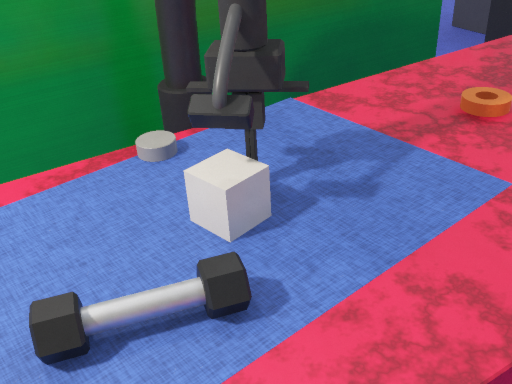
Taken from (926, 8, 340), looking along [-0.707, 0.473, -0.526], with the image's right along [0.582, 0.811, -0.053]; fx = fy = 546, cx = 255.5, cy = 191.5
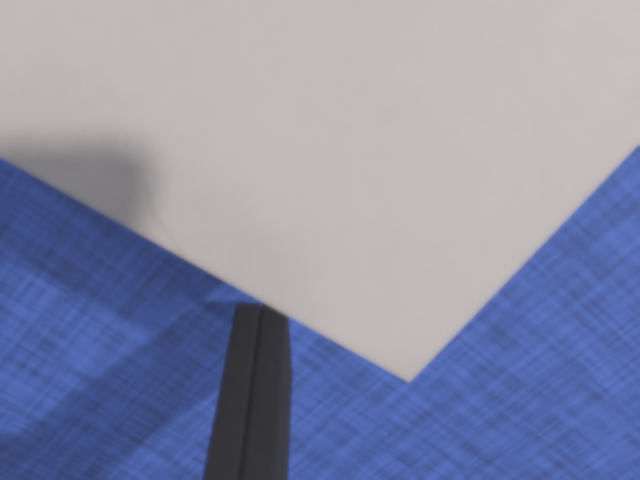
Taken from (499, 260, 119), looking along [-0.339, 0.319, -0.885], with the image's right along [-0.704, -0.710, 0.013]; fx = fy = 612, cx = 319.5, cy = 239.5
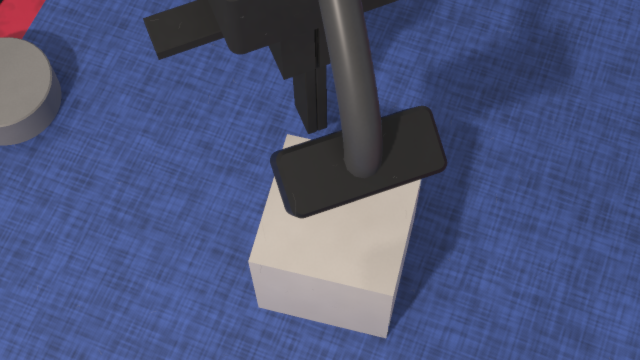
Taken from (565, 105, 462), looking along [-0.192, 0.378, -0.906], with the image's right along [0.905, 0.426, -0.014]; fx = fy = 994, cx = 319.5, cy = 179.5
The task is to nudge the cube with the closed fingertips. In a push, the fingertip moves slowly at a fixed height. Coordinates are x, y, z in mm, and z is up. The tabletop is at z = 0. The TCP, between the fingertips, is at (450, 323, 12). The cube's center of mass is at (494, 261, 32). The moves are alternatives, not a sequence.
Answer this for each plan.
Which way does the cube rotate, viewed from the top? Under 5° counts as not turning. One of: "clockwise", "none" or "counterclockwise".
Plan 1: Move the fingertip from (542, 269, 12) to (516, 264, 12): none
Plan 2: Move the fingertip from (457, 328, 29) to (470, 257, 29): counterclockwise
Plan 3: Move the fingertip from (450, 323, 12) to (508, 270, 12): clockwise
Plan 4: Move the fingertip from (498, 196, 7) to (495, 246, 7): none
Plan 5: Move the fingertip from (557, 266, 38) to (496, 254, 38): clockwise
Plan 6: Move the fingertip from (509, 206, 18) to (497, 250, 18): none
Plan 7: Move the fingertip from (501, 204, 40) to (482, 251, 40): clockwise
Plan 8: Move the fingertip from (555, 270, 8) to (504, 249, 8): clockwise
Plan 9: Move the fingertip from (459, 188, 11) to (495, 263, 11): clockwise
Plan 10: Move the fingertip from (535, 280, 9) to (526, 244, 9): clockwise
